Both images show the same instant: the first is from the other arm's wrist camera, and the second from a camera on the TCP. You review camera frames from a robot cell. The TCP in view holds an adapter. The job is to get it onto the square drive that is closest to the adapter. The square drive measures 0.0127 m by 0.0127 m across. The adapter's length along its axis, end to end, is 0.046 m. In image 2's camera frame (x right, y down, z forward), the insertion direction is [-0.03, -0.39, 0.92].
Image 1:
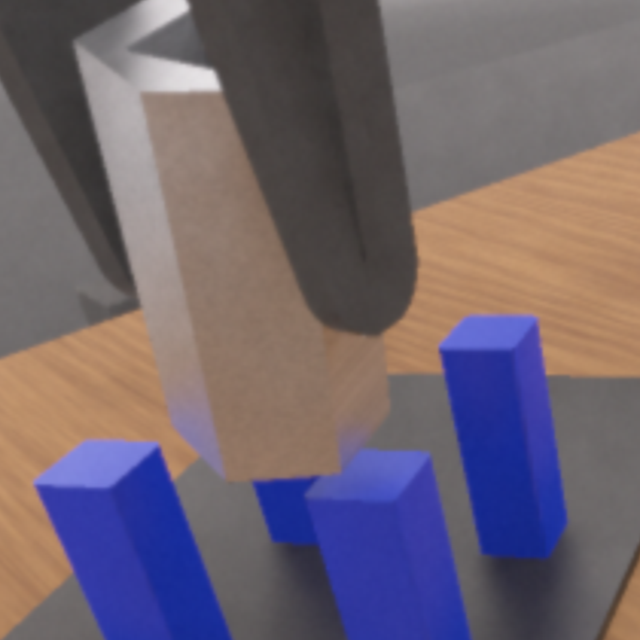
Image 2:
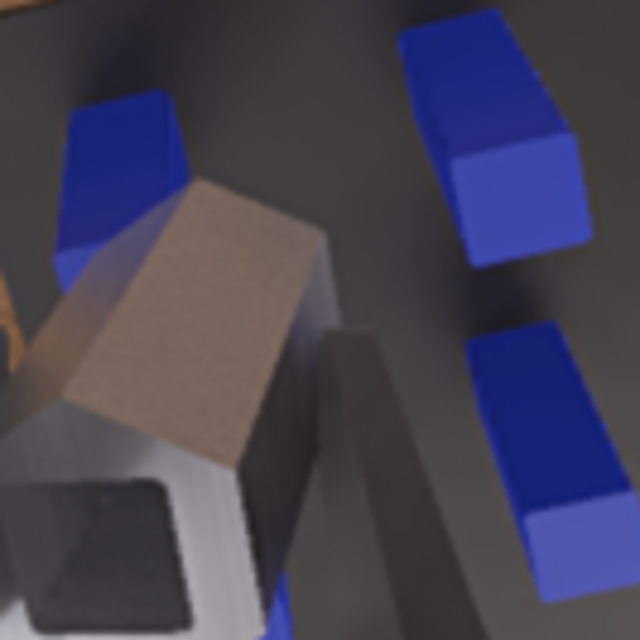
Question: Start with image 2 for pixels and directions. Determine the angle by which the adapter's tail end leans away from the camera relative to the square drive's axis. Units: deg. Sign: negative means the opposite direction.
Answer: -5
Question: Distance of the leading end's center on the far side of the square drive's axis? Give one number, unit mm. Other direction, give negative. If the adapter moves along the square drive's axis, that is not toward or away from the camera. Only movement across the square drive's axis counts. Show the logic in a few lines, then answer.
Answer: Image 2: leading end at (220, 302), square drive at (127, 292)
Image 1: leading end at (283, 420), square drive at (368, 474)
Let g be the gap along the axis, d the offset away from image 2's camera, and s the offset to the right in image 2
s ≈ 9.4 mm
In image 2 it looks 0.9 mm out along the axis: 0.48 g + 0.87 d - 0.05 s = 0.9
In image 1 it looks 8.9 mm out along the axis: 0.89 g + 0.32 d + 0.31 s = 8.9
Solving: g = 7.7 mm, d = -2.7 mm
Final answer: -2.7
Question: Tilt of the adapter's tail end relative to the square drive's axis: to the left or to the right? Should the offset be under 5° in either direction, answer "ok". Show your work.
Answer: Leading end at (220, 302)
30 mm back along its center line: (148, 452)
If it were straight, that would be at (236, 480)
The difference has a component of 86.9 px to the left
At about 12.15 px/mm, that's 86.9 / 12.15 = 7.2 mm
Its tail end leans asin(7.2 / 30) = 14° that way, so its leading end points to the right
Final answer: left
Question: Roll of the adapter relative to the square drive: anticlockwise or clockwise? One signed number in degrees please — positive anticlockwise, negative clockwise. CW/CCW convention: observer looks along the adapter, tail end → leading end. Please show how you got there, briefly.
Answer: Across its leading end, its midline runs from (109, 310) to (336, 293)
Matched to the square drive, that would run from (111, 317) to (334, 287)
So it's rolled about 3° clockwise
Final answer: -3
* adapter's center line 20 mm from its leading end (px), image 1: (259, 278)
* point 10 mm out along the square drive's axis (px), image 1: (349, 403)
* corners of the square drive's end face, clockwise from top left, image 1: (345, 449), (432, 452), (393, 502), (301, 497)
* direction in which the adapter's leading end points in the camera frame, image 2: [0.21, -0.32, 0.92]
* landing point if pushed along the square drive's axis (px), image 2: (217, 266)
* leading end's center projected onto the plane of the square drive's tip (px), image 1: (299, 473)
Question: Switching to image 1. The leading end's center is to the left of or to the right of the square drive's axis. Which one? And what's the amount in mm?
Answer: 8.5 mm left
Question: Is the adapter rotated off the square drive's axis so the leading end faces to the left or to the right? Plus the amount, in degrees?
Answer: 6° left
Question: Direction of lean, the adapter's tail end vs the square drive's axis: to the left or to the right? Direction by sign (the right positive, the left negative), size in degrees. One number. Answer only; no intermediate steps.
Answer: +6
